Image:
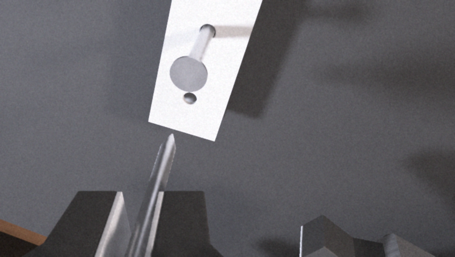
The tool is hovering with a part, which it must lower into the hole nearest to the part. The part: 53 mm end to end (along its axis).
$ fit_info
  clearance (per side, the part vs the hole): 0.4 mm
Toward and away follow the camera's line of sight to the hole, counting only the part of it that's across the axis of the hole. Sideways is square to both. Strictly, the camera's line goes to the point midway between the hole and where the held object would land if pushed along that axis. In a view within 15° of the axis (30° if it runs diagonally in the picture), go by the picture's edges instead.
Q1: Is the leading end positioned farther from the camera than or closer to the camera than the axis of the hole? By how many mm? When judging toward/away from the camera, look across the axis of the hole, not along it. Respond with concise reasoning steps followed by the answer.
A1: Leading end at x=172, y=134, hole at x=189, y=98
Gap along the axis ≈ 30.3 mm
Pushed straight in, it lands at x=190, y=90
Its miss has a component of 8.1 px closer to the camera
Scale that way ≈ 2.16 px/mm
Offset = 8.1 / 2.16 = 3.7 mm
Answer: Closer, 3.7 mm
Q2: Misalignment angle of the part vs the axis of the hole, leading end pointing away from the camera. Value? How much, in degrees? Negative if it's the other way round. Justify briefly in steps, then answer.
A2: If it were straight, the part would be seen about 38° from end-on
It's seen about 37° from end-on
Its tail end leans 38 - 37 = 1° closer to the camera, so its leading end points farther from the camera
Answer: 1
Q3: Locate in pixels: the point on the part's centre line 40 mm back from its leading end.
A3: x=143, y=232
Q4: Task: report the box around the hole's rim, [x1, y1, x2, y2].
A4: [183, 92, 196, 104]
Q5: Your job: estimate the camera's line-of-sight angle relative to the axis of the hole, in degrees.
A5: 32 deg
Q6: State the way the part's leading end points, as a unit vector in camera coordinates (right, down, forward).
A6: [0.05, -0.56, 0.83]
